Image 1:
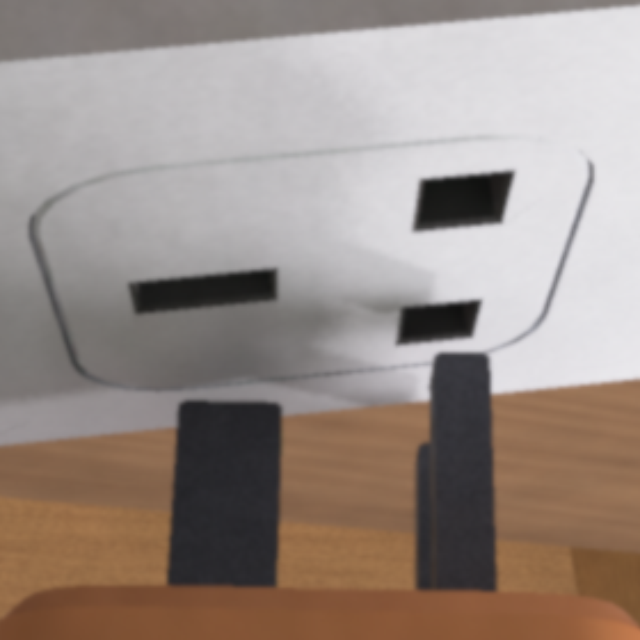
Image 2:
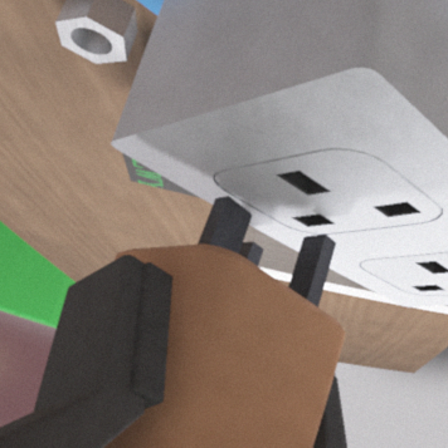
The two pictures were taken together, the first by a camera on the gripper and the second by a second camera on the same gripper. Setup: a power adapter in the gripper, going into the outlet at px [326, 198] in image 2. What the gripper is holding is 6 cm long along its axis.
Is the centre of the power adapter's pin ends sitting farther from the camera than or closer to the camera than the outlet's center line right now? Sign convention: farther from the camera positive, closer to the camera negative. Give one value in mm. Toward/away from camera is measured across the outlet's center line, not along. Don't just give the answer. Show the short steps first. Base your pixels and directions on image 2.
Image 2: leading end at [257, 221], outlet at [326, 198]
Image 1: leading end at [327, 408], outlet at [313, 280]
Let g be the gap along the axis, d the offset away from image 2's camera, and s the offset to the right in image 2
s ≈ -13.4 mm
In image 2 it looks 7.9 mm out along the axis: 0.93 g + 0.38 d + 0.02 s = 7.9
In image 1 it looks 0.0 mm across the axis (right is positive): 0.68 d + 0.73 s = 0.0
Solving: g = 2.9 mm, d = 14.4 mm
Answer: 14.4
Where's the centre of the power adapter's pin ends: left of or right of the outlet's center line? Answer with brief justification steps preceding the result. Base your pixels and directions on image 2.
Leading end at [257, 221], outlet at [326, 198]
Gap along the axis ≈ 2.9 mm
Pushed straight in, it lands at [259, 209]
Its miss has a component of 63.1 px left
Scale that way ≈ 4.69 px/mm
Offset = 63.1 / 4.69 = 13.5 mm
Answer: left
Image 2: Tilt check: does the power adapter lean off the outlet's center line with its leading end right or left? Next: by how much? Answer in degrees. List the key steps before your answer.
Leading end at [257, 221]
50 mm back along its center line: [178, 436]
If it were straight, that would be at [201, 443]
The difference has a component of 22.4 px left
At about 5.07 px/mm, that's 22.4 / 5.07 = 4.4 mm
Its rear end leans asin(4.4 / 50) = 5° that way, so its leading end points right
Answer: right, 5 degrees
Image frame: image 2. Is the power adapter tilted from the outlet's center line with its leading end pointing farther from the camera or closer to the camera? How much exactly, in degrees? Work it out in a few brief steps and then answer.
If it were straight, the power adapter would be seen about 71° from end-on
It's seen about 66° from end-on
Its rear end leans 71 - 66 = 5° closer to the camera, so its leading end points farther from the camera
Answer: farther, 5 degrees
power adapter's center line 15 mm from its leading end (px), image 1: [323, 607]
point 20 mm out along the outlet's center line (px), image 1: [346, 576]
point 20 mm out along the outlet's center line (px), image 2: [308, 292]
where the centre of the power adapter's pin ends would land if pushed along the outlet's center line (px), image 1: [323, 372]
